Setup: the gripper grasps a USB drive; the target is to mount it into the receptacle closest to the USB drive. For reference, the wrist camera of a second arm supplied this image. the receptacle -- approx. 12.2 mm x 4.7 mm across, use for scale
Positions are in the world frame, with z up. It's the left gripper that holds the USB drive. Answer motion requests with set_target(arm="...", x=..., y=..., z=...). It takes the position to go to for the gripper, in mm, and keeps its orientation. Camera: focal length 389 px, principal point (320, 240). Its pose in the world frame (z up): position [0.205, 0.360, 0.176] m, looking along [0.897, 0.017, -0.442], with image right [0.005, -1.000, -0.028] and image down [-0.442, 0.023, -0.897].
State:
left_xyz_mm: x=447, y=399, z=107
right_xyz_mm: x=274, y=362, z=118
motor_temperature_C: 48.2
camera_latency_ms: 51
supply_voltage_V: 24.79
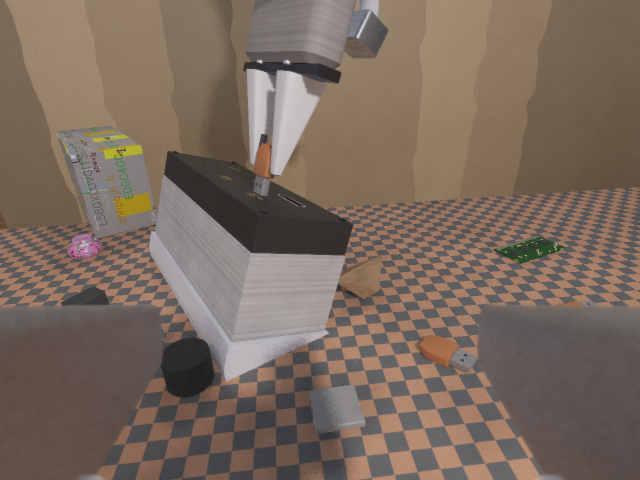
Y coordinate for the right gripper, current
362 mm
